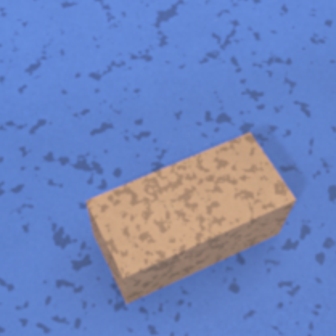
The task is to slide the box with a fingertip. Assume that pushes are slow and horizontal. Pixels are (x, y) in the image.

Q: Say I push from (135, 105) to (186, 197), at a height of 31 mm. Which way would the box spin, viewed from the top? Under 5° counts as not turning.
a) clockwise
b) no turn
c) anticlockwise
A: b

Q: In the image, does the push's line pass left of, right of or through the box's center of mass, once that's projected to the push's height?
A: Through it

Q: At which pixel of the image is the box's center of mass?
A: (188, 218)

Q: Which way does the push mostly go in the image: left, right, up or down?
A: down
